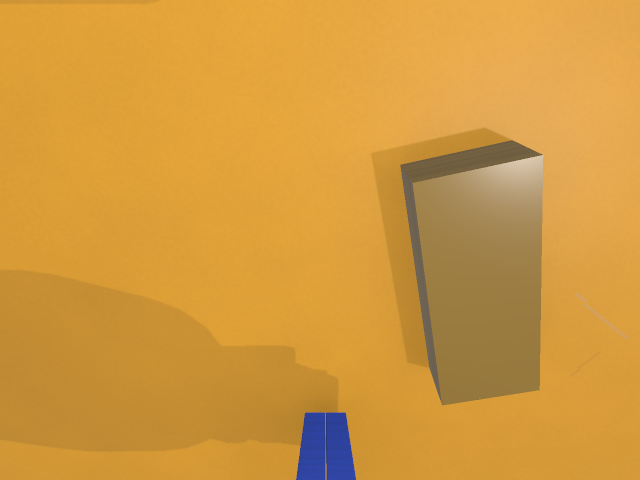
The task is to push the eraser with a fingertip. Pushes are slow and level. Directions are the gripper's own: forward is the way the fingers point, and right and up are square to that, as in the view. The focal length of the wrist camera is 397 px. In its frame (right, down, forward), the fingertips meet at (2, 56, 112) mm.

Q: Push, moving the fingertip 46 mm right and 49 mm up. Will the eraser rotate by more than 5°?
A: Yes.
